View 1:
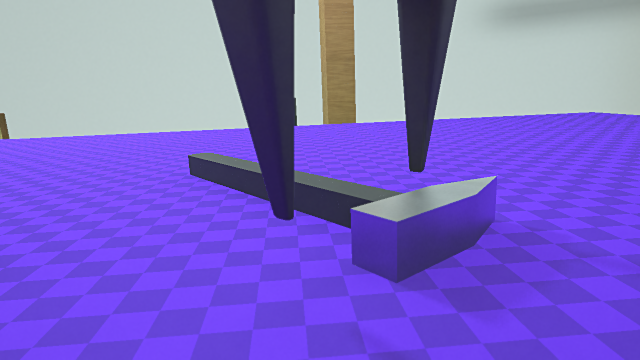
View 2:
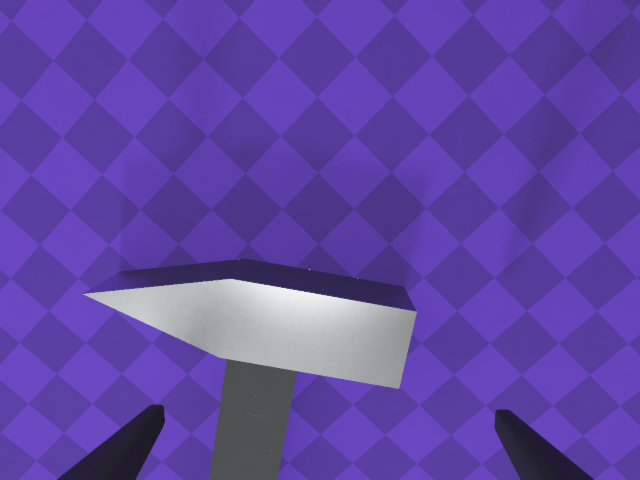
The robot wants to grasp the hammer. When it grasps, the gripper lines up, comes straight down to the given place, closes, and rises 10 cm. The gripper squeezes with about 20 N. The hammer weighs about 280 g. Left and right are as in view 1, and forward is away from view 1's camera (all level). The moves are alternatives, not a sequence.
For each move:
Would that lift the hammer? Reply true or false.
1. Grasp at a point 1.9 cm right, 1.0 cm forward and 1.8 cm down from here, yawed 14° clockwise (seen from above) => true
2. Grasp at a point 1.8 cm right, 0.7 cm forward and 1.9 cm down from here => true
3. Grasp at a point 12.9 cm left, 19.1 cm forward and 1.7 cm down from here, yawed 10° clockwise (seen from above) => false
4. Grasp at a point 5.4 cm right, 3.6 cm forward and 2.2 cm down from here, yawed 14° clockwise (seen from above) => false
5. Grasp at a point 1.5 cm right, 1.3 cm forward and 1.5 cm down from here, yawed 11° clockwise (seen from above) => true
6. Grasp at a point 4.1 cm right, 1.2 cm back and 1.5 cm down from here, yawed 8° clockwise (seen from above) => false
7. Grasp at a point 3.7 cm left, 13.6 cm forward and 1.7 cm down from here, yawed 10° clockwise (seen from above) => false
